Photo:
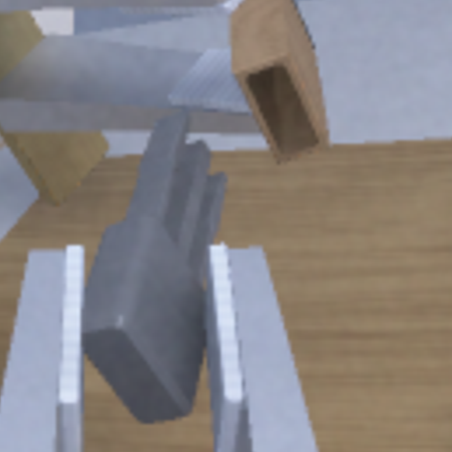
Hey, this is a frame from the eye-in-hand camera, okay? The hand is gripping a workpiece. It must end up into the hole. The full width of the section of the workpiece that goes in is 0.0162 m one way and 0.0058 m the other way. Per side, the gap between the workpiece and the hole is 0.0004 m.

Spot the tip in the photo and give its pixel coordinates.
(192, 149)

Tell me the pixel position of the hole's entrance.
(283, 111)

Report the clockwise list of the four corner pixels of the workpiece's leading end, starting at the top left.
(155, 119), (187, 109), (228, 178), (196, 187)

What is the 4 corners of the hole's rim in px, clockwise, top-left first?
(243, 76), (283, 61), (320, 144), (282, 157)

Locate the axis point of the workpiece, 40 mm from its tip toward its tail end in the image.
(143, 334)

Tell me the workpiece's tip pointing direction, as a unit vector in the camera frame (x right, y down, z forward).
[0.25, -0.55, 0.80]

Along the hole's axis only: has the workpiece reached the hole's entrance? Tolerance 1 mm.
Yes

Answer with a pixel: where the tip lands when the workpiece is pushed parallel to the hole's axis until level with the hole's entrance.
(192, 146)

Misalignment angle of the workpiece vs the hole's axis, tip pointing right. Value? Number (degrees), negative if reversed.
8.3

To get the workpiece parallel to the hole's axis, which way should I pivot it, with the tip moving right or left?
Left

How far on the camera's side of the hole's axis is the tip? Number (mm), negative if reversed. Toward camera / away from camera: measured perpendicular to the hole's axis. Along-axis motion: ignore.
-6.0

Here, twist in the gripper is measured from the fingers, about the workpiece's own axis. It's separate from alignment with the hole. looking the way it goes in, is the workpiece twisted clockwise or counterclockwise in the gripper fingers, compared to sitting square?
counterclockwise

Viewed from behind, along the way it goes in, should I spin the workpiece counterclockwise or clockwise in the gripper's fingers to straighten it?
clockwise

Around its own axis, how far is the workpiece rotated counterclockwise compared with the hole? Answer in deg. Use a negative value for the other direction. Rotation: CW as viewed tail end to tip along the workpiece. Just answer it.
3.3
